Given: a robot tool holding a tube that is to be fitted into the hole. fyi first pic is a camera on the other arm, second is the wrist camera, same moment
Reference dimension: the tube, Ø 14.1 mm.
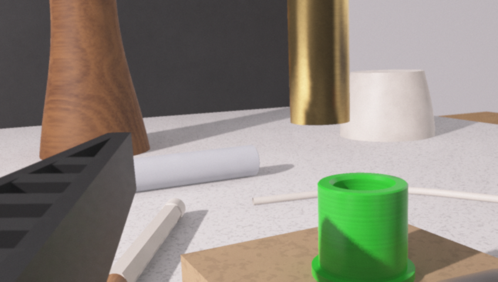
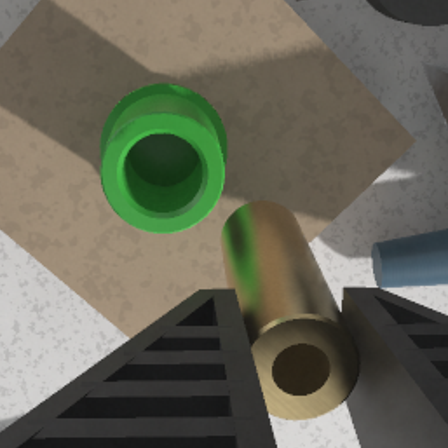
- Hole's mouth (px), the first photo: (362, 182)
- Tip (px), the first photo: (319, 121)
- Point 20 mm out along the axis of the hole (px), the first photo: (361, 107)
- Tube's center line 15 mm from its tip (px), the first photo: (318, 57)
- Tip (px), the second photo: (261, 240)
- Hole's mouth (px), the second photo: (162, 174)
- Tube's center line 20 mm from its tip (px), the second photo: (273, 280)
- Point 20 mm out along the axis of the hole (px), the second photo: (160, 202)
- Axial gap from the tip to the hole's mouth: 18.6 mm
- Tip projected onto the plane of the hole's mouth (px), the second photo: (251, 211)
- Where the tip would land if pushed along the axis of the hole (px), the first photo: (321, 197)
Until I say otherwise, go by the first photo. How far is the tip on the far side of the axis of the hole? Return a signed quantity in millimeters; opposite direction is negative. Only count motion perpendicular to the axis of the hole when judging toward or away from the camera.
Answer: -15.6
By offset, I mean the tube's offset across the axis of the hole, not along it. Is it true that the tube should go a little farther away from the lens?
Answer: Yes
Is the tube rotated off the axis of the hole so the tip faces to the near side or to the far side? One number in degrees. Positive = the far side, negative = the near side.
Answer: -0.3
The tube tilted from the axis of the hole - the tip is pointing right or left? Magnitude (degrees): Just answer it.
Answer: 0.1° right
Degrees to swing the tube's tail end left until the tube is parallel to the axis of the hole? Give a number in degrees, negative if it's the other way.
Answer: -0.1
